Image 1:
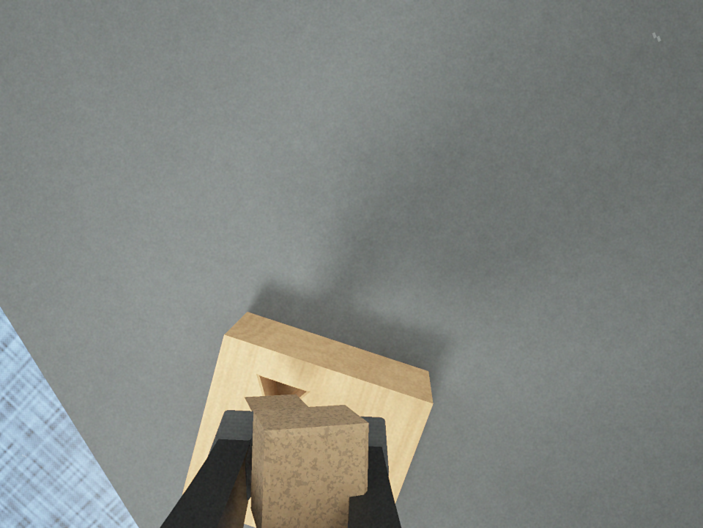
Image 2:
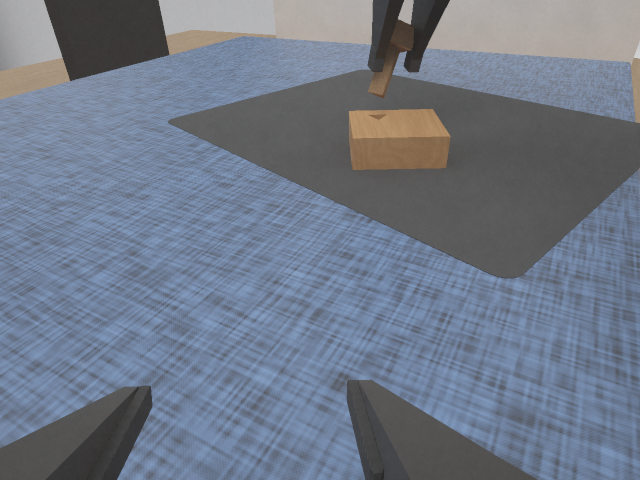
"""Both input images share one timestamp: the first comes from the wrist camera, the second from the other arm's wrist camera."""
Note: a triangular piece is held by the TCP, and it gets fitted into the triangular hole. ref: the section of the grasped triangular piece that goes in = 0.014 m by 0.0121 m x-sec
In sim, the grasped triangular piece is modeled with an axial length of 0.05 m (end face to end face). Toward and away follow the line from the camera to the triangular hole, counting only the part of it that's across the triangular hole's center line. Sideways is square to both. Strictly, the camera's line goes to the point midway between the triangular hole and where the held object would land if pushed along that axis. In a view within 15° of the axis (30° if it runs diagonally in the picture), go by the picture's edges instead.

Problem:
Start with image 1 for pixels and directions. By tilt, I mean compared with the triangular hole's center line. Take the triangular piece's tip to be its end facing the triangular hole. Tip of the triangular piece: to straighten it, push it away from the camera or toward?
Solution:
Toward

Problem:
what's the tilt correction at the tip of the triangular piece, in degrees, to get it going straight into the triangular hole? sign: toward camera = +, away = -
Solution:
+23°

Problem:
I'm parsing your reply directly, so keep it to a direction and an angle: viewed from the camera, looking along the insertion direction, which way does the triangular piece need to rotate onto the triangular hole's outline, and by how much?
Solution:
clockwise 14°

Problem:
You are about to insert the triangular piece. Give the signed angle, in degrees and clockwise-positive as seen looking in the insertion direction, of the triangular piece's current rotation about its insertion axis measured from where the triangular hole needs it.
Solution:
-14°

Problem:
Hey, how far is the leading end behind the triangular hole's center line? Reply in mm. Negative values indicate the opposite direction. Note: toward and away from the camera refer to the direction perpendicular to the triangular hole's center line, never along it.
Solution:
-3

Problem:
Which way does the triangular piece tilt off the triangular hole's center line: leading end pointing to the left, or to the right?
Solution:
left

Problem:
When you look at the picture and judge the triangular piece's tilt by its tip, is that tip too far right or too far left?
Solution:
The tip is too far left.

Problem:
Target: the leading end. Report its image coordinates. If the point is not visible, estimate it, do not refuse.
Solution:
(269, 410)

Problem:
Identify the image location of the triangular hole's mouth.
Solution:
(278, 396)

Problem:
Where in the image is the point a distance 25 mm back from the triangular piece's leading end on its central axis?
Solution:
(288, 438)

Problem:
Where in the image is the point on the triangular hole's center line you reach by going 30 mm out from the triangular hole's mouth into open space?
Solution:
(249, 455)

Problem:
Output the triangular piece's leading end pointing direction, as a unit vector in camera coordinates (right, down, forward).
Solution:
[-0.32, 0.03, 0.95]

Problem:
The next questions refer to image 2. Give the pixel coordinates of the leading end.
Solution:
(378, 95)

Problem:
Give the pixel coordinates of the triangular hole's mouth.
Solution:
(377, 115)

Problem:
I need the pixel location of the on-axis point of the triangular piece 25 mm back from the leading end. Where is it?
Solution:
(389, 61)

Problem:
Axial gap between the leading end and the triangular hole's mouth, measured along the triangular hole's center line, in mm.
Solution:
14 mm

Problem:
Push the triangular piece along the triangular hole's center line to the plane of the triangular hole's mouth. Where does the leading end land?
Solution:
(377, 114)

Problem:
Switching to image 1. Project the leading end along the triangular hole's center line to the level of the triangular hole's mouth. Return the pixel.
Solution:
(281, 387)

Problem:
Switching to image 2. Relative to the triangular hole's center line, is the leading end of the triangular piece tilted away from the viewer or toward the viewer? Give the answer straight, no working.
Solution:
toward

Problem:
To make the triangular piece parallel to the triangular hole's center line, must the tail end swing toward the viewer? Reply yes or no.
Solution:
yes
